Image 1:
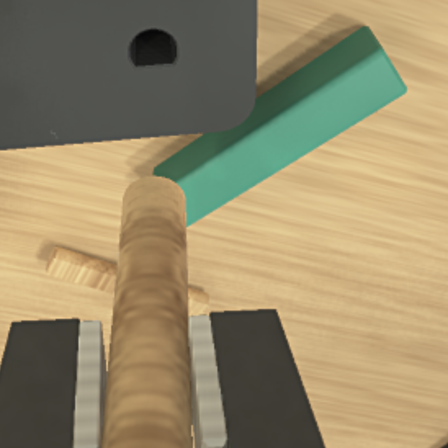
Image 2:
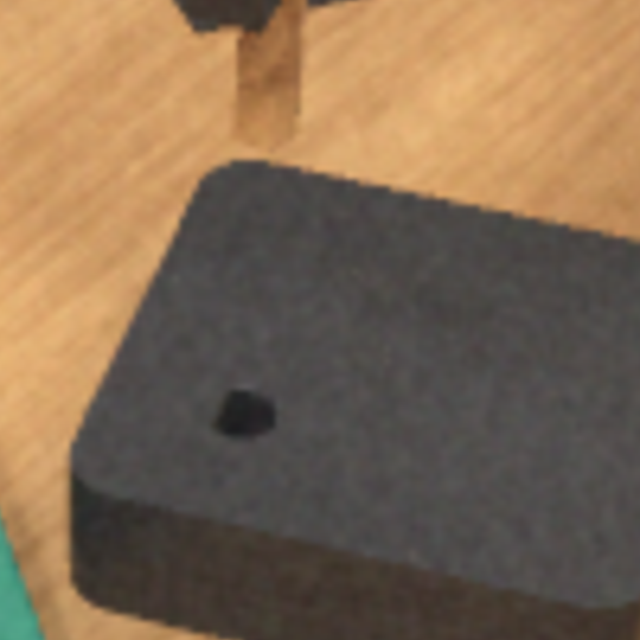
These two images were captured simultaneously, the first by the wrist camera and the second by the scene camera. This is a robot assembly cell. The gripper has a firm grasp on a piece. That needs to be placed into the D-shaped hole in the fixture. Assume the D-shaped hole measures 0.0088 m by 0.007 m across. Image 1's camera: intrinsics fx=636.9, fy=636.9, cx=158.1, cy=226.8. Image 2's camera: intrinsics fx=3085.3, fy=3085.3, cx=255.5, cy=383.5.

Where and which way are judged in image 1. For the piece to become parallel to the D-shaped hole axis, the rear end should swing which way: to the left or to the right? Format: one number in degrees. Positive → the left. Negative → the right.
-2

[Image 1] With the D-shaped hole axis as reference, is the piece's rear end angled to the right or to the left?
left

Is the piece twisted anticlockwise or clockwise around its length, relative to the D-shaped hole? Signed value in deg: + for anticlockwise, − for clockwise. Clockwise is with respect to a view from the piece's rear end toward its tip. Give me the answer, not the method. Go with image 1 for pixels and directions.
-4

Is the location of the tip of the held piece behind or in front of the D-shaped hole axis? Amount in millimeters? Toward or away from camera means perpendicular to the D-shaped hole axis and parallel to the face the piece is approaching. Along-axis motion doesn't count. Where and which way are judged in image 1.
0.7 mm in front

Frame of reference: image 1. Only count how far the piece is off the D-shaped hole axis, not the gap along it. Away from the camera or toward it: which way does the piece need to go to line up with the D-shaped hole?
away
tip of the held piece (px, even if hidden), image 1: [154, 199]
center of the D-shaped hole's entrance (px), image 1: [153, 52]
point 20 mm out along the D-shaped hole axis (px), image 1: [156, 108]
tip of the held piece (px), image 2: [262, 130]
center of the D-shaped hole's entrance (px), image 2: [241, 411]
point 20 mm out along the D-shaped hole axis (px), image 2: [247, 290]
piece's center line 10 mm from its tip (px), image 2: [266, 58]
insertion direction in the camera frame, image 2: [-0.04, 0.73, 0.68]
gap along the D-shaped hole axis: 44.0 mm
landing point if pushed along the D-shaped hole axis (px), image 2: [248, 409]
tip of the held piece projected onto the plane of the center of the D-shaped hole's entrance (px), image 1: [148, 49]
